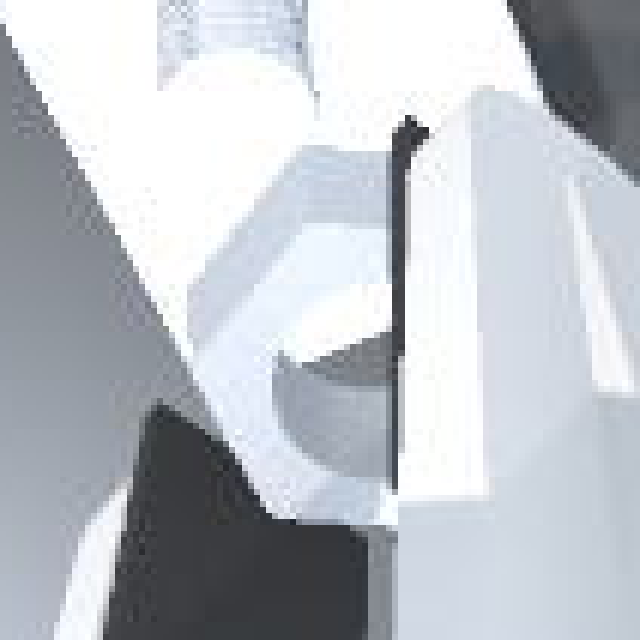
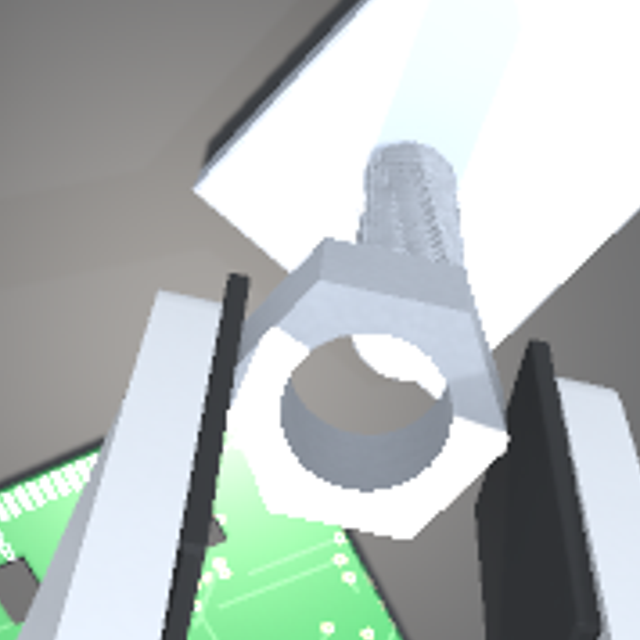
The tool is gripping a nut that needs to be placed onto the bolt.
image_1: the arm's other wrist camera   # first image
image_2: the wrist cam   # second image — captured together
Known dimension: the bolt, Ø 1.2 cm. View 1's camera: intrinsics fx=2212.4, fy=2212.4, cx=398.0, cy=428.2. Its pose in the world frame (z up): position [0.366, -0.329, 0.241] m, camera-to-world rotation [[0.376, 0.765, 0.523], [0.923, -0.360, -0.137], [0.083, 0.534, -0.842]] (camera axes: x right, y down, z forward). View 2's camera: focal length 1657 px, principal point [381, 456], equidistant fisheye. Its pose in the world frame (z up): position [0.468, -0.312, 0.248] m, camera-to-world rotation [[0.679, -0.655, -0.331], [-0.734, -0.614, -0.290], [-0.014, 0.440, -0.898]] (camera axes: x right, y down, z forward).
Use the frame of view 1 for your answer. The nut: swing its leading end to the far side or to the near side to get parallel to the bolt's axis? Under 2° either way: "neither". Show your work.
Leading end at [374, 295]
10 mm back along its center line: [387, 382]
If it were straight, that would be at [387, 382]
The difference has a component of 0.0 px to the near side
At about 15.28 px/mm, that's 0.0 / 15.28 = 0.0 mm
Its rear end leans asin(0.0 / 10) = 0° that way
Answer: neither
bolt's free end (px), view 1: [237, 128]
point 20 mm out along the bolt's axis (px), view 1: [244, 265]
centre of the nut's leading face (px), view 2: [368, 361]
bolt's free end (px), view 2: [409, 327]
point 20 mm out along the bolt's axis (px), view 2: [410, 414]
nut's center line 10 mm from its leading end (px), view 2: [365, 413]
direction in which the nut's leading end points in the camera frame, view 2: [0.01, -0.44, 0.90]
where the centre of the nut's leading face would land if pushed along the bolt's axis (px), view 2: [374, 259]
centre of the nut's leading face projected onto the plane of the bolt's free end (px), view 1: [347, 122]
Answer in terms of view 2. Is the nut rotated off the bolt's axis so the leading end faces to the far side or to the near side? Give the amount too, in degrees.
0°
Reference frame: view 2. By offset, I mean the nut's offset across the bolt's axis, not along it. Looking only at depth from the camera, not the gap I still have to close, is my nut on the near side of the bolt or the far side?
It's on the near side.
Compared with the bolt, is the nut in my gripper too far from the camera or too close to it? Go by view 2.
It's too close to the camera.
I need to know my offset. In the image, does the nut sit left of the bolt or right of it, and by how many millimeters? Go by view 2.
Left of it, 3.5 mm
